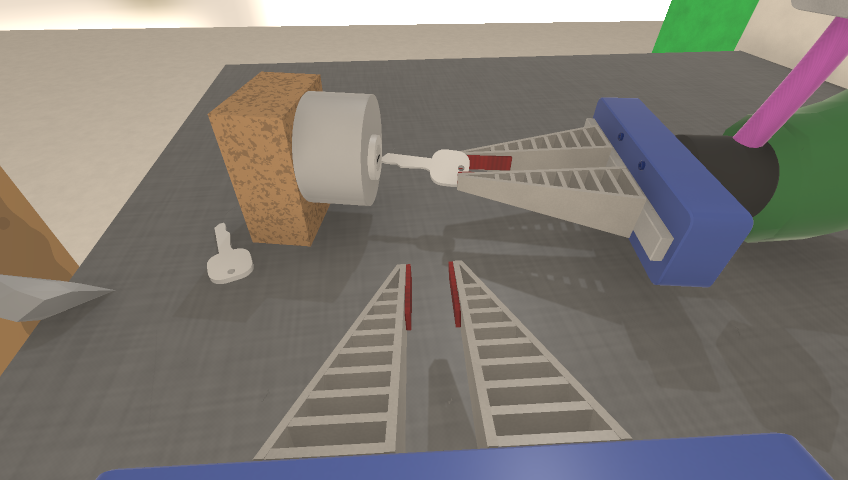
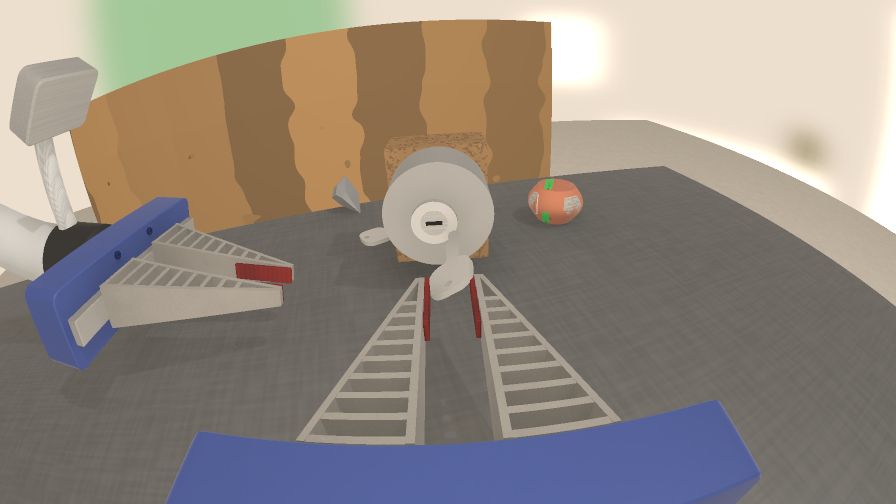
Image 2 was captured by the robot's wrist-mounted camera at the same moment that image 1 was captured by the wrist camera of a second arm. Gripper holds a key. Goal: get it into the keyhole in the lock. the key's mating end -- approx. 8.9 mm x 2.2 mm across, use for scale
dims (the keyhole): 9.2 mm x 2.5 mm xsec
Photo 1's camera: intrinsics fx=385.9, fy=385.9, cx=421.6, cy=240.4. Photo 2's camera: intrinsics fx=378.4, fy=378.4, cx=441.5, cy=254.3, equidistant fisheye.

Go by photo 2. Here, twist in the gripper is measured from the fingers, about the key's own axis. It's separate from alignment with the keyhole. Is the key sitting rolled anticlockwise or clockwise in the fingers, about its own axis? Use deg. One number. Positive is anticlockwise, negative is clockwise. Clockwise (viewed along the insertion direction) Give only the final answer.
+31

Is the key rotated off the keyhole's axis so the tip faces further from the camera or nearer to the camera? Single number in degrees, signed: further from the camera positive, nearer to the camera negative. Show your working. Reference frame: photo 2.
If it were straight, the key would be seen about 27° from end-on
It's seen about 29° from end-on
Its tail end leans 29 - 27 = 2° further from the camera, so its tip points nearer to the camera
Answer: -2

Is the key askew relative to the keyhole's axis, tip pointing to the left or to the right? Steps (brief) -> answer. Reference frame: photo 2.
Tip at [452, 233]
50 mm back along its center line: [450, 288]
If it were straight, that would be at [454, 284]
The difference has a component of 4.6 px to the left
At about 2.26 px/mm, that's 4.6 / 2.26 = 2.0 mm
Its tail end leans asin(2.0 / 50) = 2° that way, so its tip points to the right
Answer: right

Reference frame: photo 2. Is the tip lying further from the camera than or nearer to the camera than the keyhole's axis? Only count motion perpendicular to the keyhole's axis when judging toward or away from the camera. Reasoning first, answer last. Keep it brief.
Photo 2: tip at [452, 233], keyhole at [434, 223]
Photo 1: tip at [382, 159], keyhole at [378, 157]
Let g be the gap along the axis, d the offset away from photo 2's camera, and s the offset to the right in photo 2
s ≈ 9.9 mm
In photo 2 it looks 5.0 mm out along the axis: 0.43 g + 0.9 d - 0.05 s = 5.0
In photo 1 it looks 2.3 mm out along the axis: 0.98 g + 0.08 d + 0.16 s = 2.3
Solving: g = 0.2 mm, d = 6.0 mm
Answer: further

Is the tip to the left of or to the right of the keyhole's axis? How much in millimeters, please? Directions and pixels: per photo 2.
9.9 mm right

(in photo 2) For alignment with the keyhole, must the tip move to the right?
no

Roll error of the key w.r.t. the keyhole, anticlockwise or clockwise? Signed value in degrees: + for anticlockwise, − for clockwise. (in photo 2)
+31

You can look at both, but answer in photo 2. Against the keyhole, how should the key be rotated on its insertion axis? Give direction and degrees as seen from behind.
Clockwise 31°

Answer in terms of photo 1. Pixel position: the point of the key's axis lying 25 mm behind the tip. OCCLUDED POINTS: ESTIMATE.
[422, 164]

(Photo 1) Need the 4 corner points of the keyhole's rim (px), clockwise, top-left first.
[379, 152], [379, 155], [377, 163], [376, 159]

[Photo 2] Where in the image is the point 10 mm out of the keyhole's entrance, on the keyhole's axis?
[433, 231]

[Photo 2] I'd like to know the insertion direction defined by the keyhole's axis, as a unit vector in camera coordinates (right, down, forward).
[0.00, -0.50, 0.87]

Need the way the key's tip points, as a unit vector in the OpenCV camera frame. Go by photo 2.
[0.04, -0.54, 0.84]

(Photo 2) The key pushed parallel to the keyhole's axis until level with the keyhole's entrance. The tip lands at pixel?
[452, 232]

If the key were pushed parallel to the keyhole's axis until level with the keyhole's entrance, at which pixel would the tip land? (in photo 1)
[381, 159]
